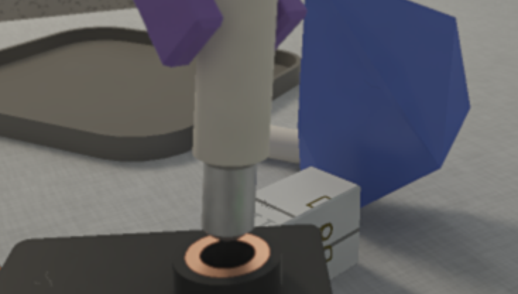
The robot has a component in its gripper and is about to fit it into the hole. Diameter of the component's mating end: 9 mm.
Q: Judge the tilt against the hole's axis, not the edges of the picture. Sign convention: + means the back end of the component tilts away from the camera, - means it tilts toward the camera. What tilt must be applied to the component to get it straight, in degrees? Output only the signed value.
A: -4
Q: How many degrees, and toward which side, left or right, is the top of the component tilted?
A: 3 degrees, right
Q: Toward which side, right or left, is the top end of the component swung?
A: right
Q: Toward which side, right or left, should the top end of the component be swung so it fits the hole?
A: left
